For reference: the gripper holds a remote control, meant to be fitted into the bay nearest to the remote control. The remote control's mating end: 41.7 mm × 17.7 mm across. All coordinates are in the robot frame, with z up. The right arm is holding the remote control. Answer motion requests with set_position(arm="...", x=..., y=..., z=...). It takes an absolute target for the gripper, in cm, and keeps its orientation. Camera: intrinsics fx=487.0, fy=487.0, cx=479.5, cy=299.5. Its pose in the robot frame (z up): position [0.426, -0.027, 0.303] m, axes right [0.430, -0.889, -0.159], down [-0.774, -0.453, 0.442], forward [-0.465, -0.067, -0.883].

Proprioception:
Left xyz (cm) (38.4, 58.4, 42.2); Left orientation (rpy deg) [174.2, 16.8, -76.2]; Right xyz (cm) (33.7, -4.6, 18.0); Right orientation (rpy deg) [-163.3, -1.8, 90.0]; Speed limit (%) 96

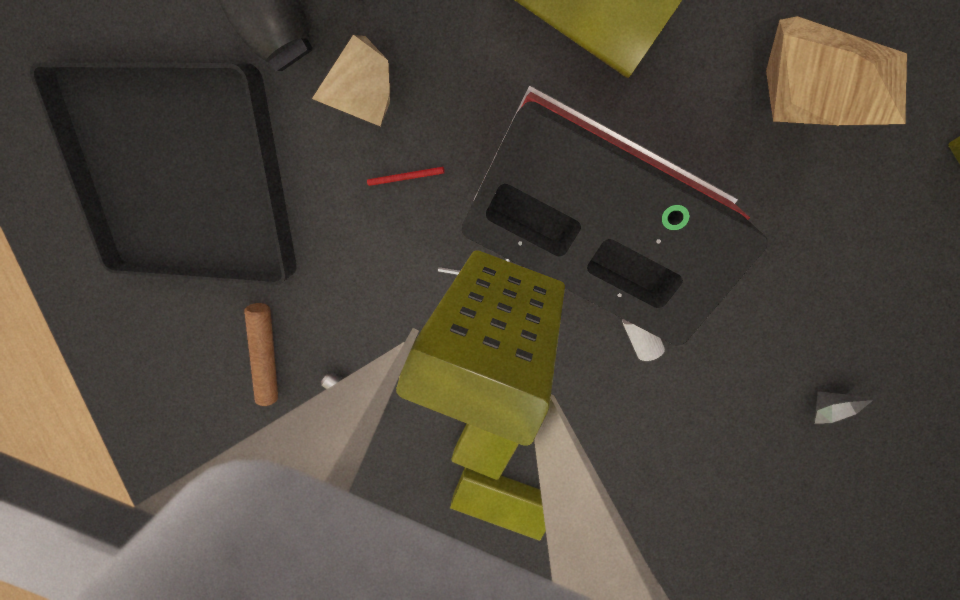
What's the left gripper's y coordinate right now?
58.4 cm
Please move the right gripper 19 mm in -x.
set_position(arm="right", x=31.8, y=-4.6, z=18.0)
